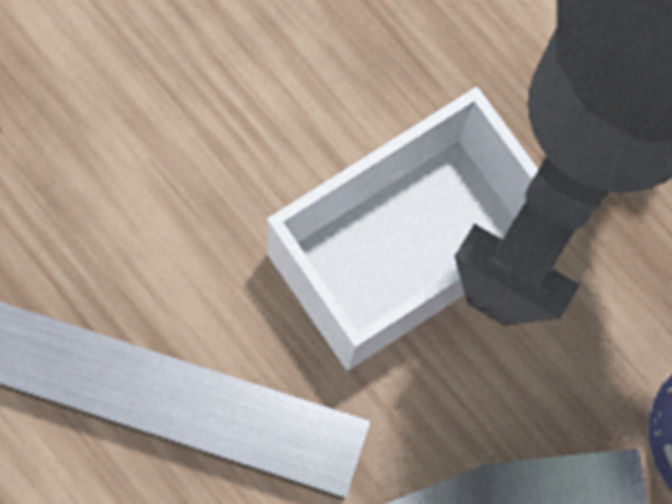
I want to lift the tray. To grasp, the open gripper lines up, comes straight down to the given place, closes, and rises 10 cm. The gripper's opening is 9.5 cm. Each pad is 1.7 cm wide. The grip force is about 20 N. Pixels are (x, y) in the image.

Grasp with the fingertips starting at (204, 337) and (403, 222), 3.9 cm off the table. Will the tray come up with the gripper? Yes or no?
Yes
